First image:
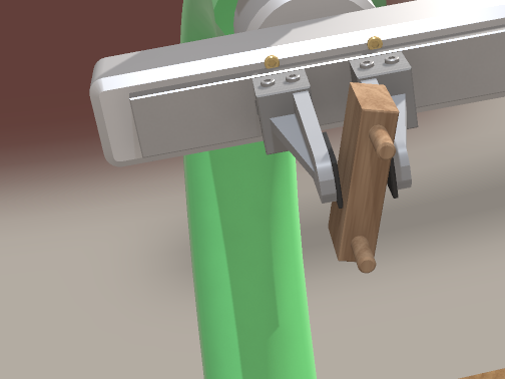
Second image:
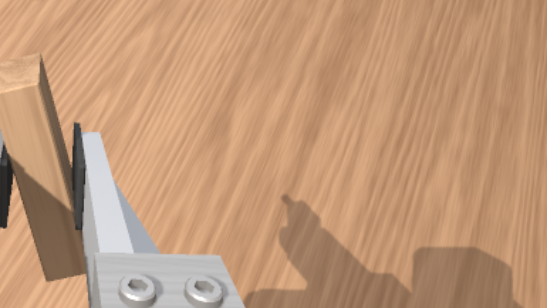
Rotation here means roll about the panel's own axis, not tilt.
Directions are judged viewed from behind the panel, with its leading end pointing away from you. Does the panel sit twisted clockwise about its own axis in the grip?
No

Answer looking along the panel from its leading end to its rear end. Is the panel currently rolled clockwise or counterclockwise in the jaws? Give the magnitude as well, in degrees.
Clockwise, 16 degrees

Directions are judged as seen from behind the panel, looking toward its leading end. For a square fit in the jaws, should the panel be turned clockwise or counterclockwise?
Clockwise

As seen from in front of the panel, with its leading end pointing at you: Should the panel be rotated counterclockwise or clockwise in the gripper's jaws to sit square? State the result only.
Counterclockwise
